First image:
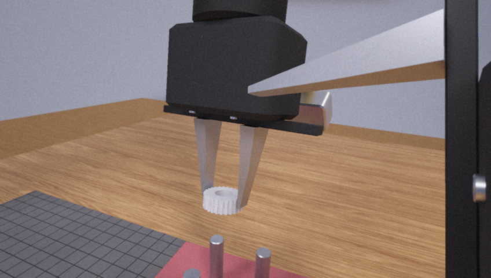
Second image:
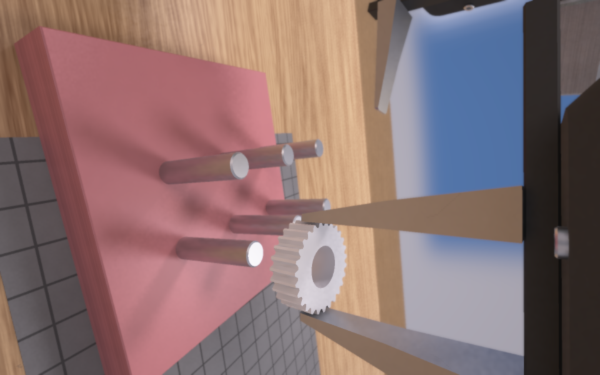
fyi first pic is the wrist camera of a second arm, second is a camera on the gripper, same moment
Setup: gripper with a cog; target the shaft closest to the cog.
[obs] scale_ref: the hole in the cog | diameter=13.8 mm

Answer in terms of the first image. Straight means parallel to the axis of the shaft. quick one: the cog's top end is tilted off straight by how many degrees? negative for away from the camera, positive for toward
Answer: -8°
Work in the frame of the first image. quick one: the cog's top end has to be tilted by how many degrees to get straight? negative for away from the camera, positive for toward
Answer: +8°
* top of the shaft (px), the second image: (256, 254)
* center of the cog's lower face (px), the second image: (299, 262)
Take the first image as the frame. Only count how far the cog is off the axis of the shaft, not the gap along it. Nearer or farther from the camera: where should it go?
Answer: nearer
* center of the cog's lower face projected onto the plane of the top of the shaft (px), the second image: (245, 256)
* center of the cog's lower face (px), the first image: (222, 206)
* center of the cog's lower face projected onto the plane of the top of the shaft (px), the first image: (222, 234)
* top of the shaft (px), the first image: (216, 238)
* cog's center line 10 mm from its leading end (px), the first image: (224, 193)
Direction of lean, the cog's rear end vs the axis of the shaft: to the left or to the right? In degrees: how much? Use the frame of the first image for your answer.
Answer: 3 deg right
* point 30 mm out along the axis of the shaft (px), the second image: (321, 259)
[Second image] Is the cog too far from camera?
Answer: No
